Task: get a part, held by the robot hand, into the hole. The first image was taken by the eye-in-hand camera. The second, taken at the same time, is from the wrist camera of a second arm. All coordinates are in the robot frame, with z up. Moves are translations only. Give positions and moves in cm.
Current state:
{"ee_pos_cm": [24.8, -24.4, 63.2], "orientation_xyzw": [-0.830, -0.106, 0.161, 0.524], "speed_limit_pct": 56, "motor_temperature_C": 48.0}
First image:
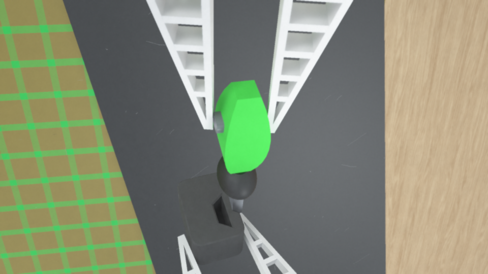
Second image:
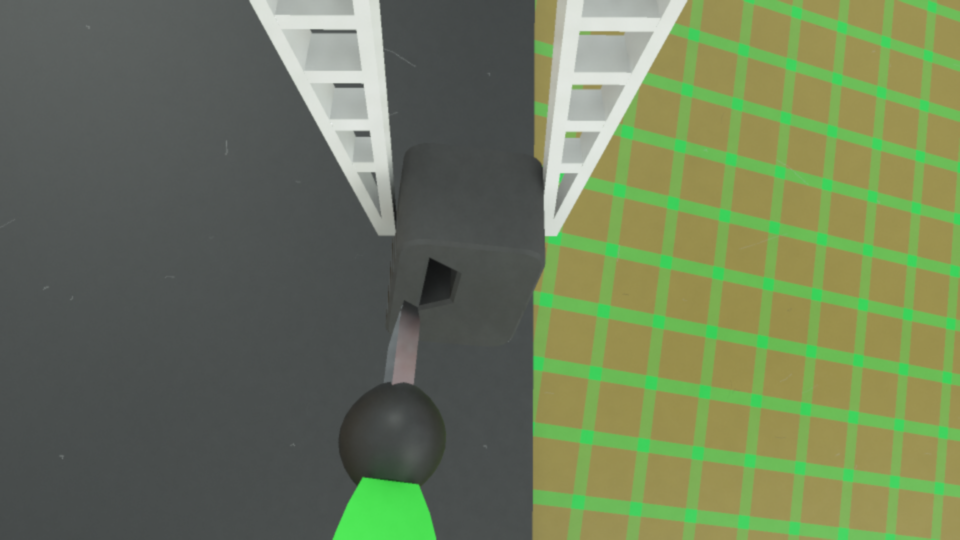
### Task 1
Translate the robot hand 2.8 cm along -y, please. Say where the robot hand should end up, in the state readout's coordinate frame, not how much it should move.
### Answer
[24.8, -27.2, 63.2]
